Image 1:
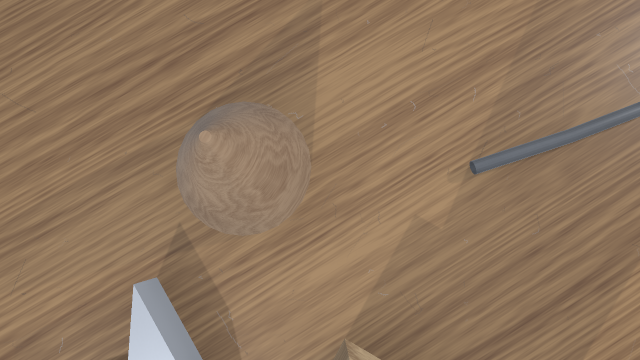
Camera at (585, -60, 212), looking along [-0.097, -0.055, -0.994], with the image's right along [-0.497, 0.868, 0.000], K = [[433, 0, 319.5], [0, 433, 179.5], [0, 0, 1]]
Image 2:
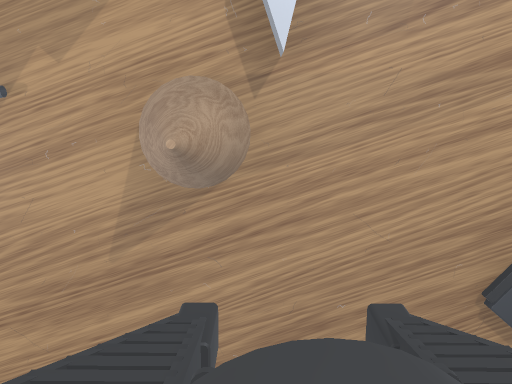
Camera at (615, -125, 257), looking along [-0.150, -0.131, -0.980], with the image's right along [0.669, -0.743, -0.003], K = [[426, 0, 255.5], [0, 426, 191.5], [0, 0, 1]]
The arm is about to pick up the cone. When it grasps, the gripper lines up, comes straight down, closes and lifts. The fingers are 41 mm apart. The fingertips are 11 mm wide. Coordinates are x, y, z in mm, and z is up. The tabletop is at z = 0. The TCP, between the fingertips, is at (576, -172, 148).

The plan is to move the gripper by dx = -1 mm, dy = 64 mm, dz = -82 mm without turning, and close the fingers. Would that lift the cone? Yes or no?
Yes

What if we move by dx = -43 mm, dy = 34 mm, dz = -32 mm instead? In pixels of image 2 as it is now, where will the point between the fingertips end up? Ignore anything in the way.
(131, 304)

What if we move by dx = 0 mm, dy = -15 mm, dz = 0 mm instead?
(330, 358)

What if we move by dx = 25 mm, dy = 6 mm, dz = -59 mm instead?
(310, 200)

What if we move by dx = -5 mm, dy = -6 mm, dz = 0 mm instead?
(295, 349)

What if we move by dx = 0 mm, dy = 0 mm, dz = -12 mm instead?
(289, 306)

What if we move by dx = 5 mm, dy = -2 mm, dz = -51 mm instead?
(293, 254)

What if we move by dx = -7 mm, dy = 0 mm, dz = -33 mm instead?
(270, 292)
